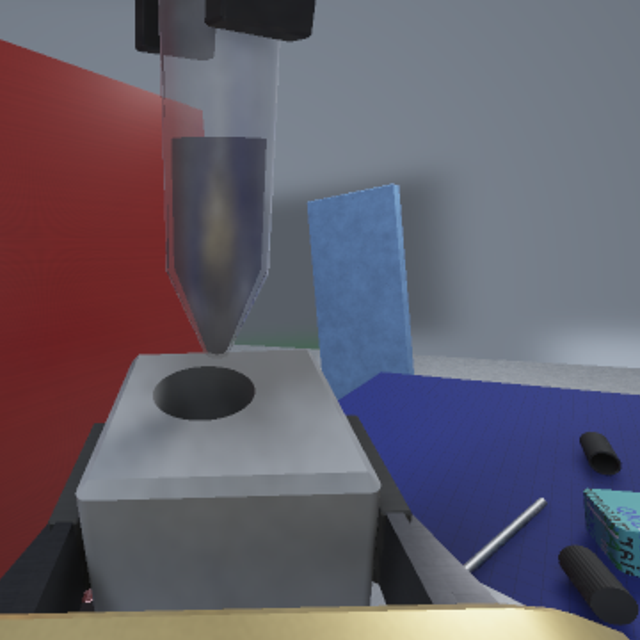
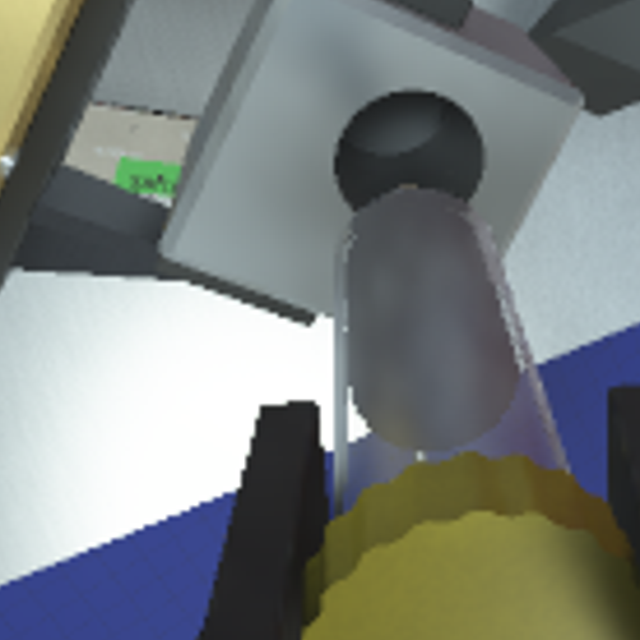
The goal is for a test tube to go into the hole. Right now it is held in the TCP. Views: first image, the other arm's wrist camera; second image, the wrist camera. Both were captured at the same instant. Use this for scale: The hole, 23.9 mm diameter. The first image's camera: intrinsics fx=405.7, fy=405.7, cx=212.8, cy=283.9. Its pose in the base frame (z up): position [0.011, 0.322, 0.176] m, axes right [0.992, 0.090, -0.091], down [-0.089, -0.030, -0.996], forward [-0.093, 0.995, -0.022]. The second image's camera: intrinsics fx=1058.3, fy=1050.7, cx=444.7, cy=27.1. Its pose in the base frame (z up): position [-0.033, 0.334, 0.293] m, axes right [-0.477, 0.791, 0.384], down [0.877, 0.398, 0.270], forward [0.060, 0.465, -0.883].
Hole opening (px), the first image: (204, 390)
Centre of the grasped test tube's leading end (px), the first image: (216, 352)
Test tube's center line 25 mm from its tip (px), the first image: (217, 244)
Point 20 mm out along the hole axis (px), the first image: (199, 309)
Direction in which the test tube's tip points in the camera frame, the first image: [-0.01, 0.96, 0.29]
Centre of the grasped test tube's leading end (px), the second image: (406, 202)
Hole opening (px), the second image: (410, 162)
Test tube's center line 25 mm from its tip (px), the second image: (419, 284)
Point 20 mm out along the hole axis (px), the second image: (425, 211)
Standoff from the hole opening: 9.6 mm
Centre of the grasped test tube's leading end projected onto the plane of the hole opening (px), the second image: (399, 179)
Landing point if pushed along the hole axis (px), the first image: (218, 390)
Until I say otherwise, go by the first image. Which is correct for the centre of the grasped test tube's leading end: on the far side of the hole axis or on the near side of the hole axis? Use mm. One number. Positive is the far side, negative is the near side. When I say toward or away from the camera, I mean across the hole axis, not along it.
-0.3
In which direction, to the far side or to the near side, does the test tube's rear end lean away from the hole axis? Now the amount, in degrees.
1° to the near side
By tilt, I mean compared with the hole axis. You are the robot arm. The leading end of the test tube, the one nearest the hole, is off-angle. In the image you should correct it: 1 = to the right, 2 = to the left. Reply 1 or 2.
1
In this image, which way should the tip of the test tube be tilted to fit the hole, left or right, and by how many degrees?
Right, 3 degrees
